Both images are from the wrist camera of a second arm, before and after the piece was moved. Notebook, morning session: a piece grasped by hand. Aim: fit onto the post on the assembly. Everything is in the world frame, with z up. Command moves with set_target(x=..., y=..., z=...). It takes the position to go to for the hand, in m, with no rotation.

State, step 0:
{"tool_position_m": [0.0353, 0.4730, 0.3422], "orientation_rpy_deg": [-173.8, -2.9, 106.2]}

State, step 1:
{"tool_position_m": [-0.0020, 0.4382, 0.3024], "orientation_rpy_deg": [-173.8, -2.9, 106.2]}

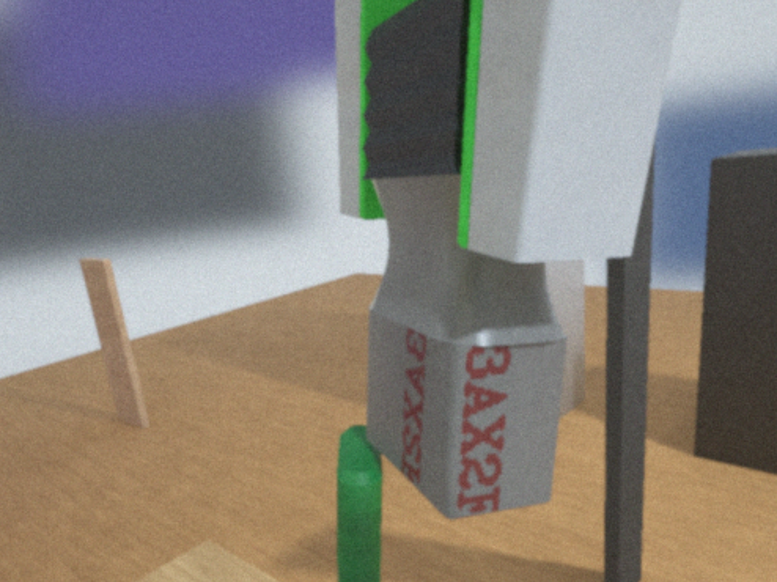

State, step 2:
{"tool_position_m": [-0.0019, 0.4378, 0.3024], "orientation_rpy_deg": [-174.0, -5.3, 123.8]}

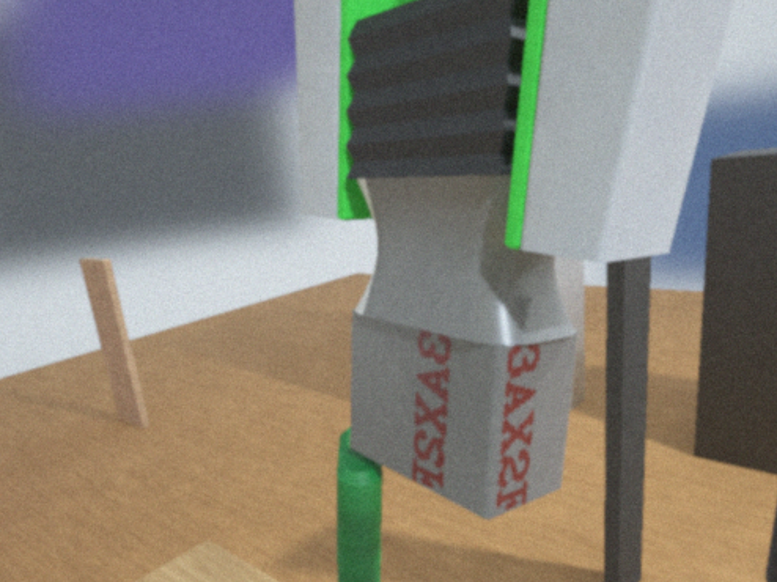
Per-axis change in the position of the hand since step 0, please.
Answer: [-0.0372, -0.0352, -0.0398]
